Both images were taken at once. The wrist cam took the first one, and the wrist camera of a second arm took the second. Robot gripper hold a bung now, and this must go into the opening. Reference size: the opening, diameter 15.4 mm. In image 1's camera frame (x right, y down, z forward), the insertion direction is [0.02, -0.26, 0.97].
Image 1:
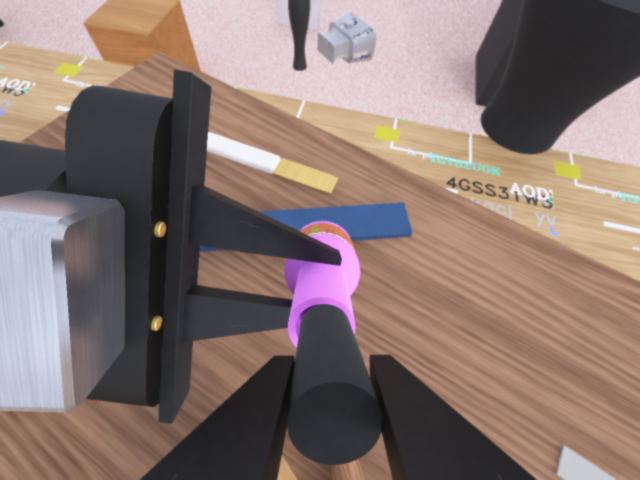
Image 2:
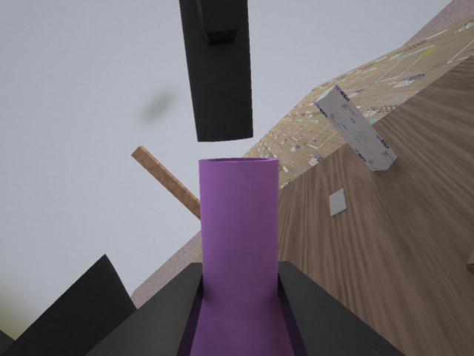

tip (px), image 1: (325, 327)
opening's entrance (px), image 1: (321, 328)
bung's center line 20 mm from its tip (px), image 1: (329, 371)
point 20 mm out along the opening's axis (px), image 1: (321, 373)
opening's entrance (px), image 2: (238, 159)
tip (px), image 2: (225, 139)
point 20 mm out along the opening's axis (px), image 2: (237, 75)
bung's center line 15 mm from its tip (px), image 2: (220, 76)
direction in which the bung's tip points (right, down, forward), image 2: [0.08, 0.99, 0.10]
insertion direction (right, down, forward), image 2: [0.02, 0.99, 0.13]
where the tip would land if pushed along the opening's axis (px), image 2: (226, 159)
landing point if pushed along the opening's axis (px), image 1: (324, 318)
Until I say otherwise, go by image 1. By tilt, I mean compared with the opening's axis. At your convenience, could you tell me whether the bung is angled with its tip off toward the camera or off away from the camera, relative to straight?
Away
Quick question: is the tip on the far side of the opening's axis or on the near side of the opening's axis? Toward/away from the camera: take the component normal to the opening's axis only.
near side
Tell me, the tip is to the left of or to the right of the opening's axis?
right
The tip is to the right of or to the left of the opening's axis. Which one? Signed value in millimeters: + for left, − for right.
-1.0
